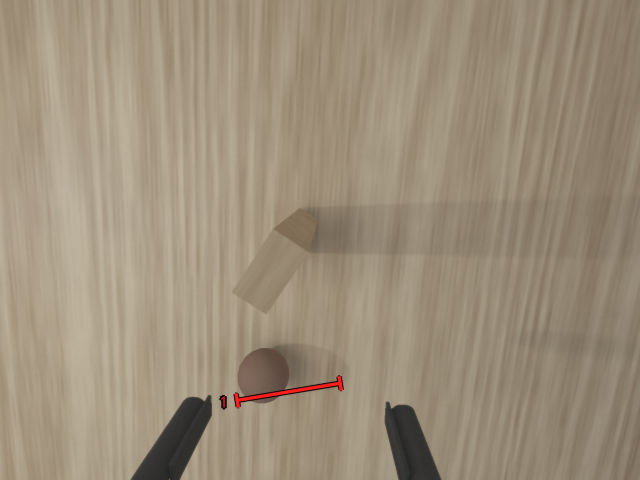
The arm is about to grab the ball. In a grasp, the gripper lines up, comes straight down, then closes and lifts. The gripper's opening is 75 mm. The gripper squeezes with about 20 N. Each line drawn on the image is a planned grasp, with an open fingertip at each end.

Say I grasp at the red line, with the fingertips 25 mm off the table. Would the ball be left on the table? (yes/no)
yes
